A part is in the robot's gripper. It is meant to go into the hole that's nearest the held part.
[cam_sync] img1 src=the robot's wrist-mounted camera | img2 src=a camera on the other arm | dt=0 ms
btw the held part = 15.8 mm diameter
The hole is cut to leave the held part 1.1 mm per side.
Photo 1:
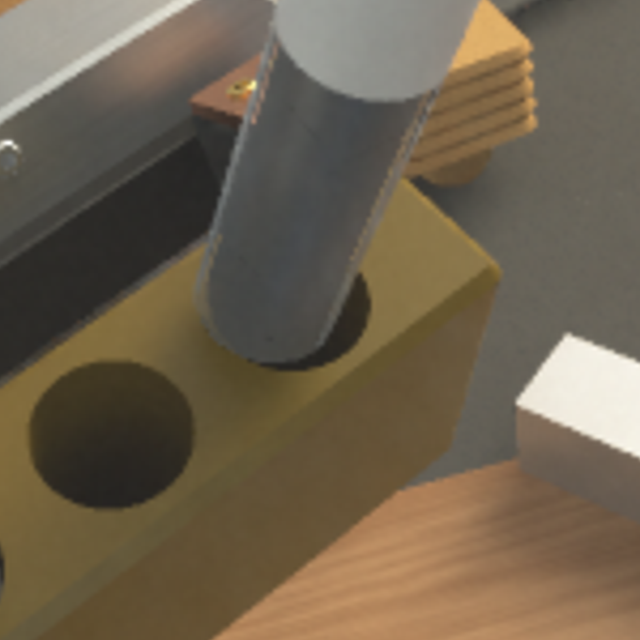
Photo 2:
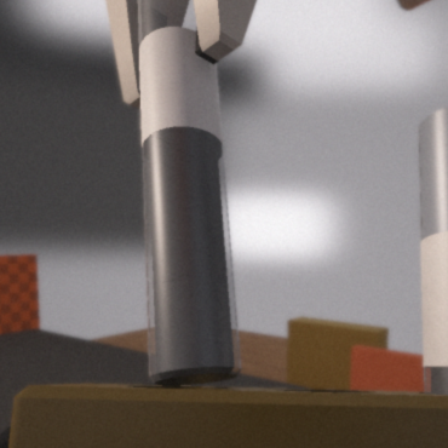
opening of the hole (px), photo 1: (290, 301)
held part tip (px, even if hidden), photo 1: (263, 305)
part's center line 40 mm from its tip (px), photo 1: (350, 69)
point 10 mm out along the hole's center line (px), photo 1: (294, 251)
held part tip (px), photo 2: (196, 379)
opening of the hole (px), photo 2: (179, 387)
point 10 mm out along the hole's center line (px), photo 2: (182, 330)
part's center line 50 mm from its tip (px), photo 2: (182, 130)
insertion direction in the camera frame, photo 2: [-0.02, 0.99, -0.17]
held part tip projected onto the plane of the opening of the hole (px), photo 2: (196, 387)
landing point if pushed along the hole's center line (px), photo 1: (263, 311)
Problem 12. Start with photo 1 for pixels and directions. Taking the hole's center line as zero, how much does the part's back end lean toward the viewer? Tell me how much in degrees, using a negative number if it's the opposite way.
-1
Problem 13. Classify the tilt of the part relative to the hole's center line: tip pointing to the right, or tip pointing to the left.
left
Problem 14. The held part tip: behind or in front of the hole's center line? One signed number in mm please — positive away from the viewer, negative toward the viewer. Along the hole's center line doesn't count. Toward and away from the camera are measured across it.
-1.5
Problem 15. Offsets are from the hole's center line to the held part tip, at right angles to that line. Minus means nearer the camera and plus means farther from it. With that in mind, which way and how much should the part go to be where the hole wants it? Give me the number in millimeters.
+1.5 mm
